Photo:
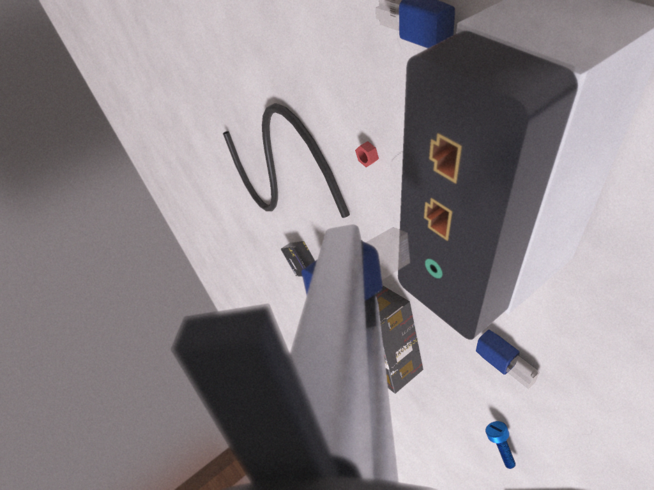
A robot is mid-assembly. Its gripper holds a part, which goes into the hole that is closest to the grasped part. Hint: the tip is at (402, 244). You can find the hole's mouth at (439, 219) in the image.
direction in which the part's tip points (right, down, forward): [0.78, -0.42, 0.47]
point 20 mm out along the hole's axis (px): (398, 249)
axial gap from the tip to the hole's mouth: 17.3 mm
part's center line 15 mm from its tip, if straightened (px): (368, 267)
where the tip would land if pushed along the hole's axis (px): (437, 219)
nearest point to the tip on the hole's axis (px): (403, 244)
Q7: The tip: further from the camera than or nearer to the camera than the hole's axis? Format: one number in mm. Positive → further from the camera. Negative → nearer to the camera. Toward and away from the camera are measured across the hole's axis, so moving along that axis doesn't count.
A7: +0.8
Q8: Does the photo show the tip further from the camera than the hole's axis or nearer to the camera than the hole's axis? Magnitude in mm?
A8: further, 0.8 mm
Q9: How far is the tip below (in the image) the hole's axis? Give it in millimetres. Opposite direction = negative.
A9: -0.5
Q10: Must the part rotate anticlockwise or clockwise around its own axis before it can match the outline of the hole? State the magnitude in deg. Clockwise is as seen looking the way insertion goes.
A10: clockwise, 16.0°
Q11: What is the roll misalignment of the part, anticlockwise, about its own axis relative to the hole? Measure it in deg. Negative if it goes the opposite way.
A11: +16.0
